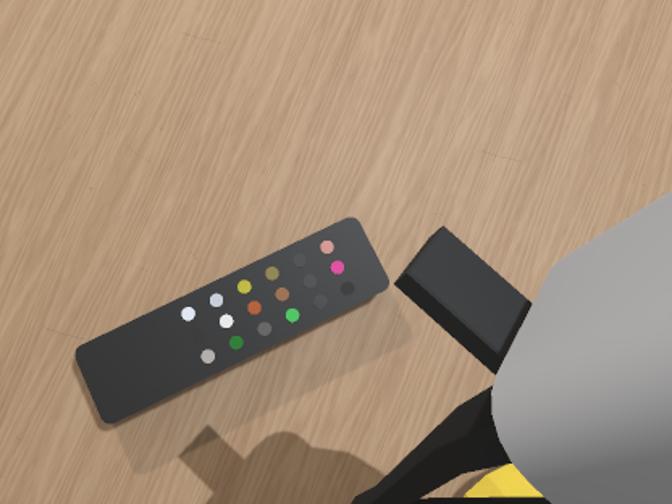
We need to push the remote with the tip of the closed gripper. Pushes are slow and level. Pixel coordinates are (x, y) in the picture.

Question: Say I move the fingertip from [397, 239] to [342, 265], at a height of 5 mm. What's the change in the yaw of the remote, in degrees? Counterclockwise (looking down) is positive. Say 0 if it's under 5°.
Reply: 0
